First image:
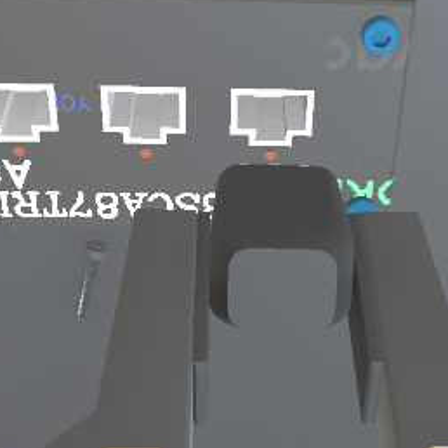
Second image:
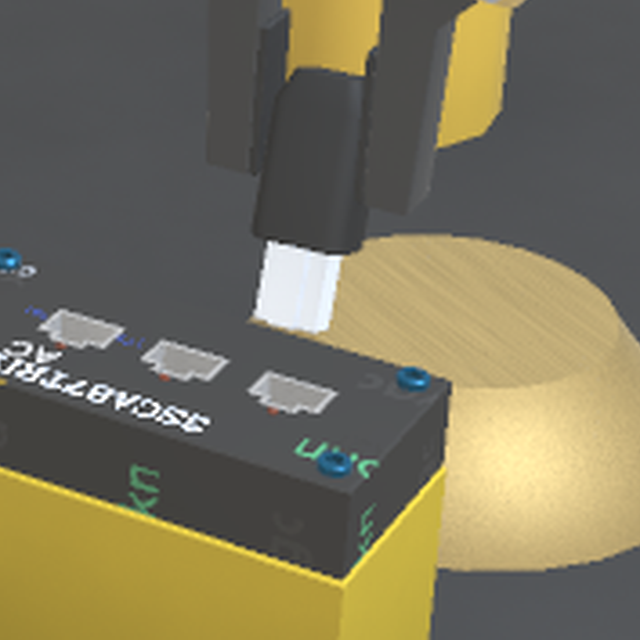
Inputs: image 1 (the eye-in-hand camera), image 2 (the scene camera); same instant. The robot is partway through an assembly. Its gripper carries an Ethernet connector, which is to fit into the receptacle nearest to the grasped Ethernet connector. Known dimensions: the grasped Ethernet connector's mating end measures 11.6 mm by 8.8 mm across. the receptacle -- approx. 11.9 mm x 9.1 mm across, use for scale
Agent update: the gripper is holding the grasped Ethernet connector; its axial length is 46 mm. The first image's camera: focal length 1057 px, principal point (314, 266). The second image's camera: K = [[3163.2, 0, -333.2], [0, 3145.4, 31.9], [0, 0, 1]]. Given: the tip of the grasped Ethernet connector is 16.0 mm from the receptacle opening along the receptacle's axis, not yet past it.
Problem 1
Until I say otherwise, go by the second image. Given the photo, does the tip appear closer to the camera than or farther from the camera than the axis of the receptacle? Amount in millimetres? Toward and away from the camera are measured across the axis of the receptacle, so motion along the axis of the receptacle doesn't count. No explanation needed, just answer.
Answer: closer, 3 mm
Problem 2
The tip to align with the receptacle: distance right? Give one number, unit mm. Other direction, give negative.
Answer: 1
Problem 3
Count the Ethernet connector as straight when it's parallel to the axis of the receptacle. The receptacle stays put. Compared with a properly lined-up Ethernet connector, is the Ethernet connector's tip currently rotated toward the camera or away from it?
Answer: The tip is rotated 18° toward the camera.
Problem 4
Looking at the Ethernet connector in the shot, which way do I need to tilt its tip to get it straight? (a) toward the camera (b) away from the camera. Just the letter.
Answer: b
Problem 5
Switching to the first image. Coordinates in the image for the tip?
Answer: (275, 183)
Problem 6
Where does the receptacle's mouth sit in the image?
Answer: (271, 112)
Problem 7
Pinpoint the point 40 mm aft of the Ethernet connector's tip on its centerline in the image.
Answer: (281, 272)
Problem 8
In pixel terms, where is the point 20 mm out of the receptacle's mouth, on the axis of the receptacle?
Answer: (276, 179)
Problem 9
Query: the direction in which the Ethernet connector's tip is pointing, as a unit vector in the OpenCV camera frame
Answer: [-0.05, -0.35, 0.94]
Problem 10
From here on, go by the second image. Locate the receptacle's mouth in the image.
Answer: (292, 392)
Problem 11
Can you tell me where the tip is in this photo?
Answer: (291, 324)
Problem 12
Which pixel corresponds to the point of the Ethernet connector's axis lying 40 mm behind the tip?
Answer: (330, 107)
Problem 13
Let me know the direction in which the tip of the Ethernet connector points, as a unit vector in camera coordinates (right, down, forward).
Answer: [-0.15, 0.98, 0.12]
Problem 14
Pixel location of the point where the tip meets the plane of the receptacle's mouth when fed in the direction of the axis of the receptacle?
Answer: (284, 401)
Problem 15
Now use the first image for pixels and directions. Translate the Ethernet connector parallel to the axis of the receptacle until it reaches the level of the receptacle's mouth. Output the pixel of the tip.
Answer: (271, 130)
